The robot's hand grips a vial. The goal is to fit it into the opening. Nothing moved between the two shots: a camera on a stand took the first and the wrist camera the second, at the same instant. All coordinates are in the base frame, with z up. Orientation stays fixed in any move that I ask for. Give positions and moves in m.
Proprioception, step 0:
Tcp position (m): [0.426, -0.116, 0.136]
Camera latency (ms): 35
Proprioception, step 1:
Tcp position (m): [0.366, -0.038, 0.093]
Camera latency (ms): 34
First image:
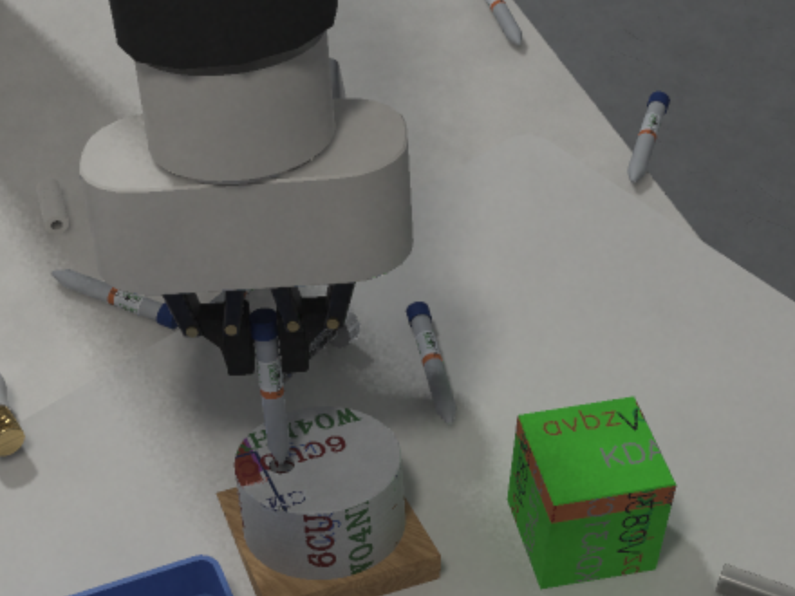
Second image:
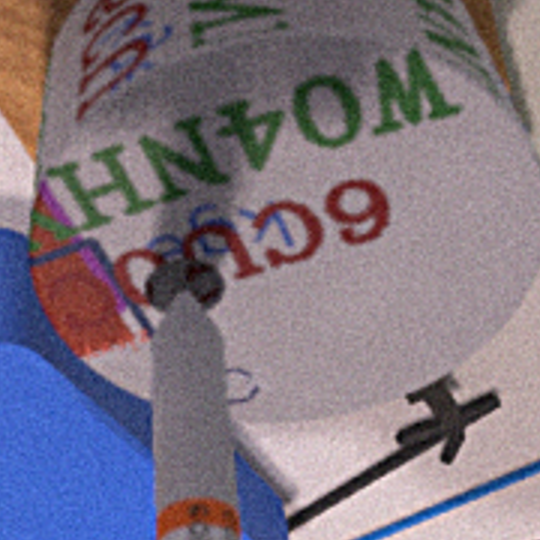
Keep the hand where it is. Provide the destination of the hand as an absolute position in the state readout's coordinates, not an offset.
[0.366, -0.038, 0.093]

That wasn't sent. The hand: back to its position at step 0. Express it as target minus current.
[0.060, -0.078, 0.043]
